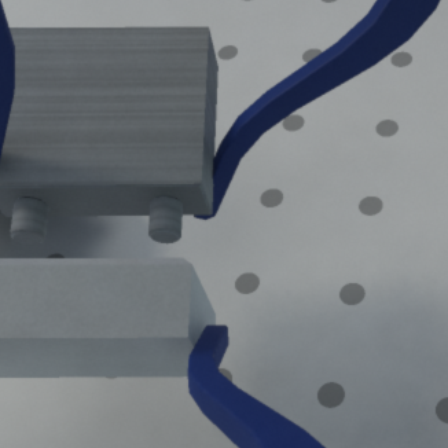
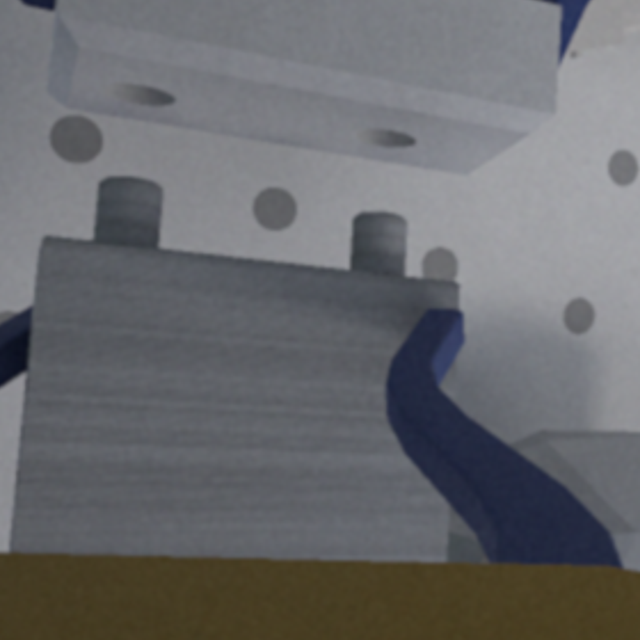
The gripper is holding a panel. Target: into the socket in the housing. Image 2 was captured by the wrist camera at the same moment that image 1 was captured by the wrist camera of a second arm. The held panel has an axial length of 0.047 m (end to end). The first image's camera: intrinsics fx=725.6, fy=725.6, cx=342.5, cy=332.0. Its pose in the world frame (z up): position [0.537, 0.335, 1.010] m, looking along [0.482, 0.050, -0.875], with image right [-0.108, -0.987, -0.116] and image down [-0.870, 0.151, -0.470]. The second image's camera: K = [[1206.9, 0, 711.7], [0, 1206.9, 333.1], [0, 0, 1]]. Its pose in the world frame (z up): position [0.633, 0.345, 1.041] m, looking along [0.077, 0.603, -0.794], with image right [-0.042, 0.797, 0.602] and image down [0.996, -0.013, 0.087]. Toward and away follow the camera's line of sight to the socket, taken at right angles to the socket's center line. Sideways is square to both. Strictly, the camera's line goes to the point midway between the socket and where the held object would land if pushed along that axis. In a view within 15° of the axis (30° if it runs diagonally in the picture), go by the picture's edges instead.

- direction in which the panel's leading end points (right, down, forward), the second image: [0.02, -0.99, 0.14]
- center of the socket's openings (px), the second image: (268, 117)
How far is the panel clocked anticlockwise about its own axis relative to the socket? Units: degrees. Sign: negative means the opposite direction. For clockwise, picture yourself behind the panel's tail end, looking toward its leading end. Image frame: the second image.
0
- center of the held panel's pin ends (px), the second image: (262, 199)
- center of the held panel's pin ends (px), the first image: (96, 238)
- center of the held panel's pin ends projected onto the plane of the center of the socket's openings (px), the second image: (269, 118)
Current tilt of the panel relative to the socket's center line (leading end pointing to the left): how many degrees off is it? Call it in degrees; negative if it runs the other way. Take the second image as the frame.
0
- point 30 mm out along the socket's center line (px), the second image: (248, 369)
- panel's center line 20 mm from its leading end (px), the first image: (104, 152)
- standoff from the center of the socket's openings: 10 mm
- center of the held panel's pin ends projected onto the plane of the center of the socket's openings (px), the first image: (91, 284)
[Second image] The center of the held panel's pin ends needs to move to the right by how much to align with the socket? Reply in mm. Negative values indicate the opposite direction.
0
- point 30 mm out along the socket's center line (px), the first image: (105, 152)
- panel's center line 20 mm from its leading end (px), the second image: (250, 368)
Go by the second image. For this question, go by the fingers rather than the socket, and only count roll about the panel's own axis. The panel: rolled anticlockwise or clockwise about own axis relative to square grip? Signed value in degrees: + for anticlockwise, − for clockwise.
-30
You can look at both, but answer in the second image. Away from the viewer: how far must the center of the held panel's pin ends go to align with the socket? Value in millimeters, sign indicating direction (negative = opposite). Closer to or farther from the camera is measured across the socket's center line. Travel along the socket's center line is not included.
0
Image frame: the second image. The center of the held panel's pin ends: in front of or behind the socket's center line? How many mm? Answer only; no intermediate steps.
0 mm
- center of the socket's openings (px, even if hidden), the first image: (91, 283)
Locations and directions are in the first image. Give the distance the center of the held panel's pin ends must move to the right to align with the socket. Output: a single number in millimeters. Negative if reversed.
0
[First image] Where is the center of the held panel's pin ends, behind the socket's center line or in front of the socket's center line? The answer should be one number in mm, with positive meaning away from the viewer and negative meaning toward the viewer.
0
